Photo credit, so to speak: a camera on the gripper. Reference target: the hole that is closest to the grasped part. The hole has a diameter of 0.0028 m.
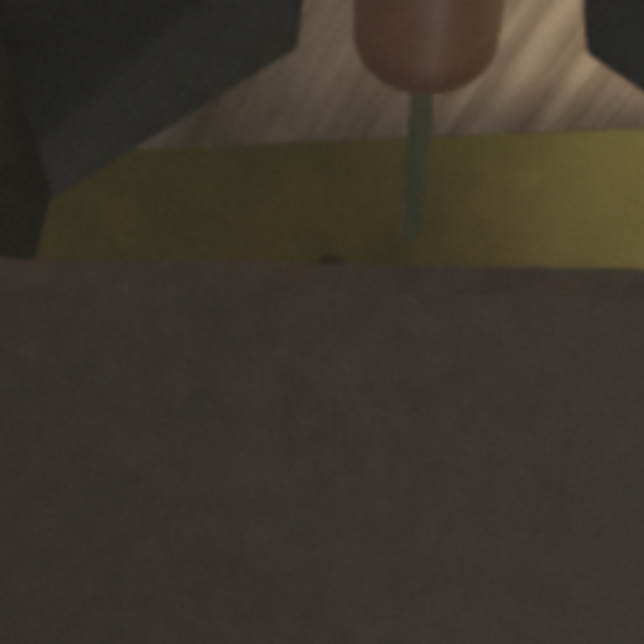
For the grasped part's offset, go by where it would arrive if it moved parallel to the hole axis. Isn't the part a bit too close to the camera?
No
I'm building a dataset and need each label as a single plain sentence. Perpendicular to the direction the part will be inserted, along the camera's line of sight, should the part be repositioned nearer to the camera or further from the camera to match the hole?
It should be repositioned nearer to the camera.
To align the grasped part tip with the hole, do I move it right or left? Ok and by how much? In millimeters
left, 7.0 mm
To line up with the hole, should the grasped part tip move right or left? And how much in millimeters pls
left, 7.0 mm
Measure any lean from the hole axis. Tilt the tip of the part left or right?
Right
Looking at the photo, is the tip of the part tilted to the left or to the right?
To the left.
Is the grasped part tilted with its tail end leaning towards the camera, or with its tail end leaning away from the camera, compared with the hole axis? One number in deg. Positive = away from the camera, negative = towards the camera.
-0.6
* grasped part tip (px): (410, 246)
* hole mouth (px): (330, 269)
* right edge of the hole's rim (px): (346, 268)
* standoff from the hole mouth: 0.2 mm
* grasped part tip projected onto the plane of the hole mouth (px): (410, 247)
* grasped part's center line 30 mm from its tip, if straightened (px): (412, 30)
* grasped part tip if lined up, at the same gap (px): (330, 268)
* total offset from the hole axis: 7.1 mm
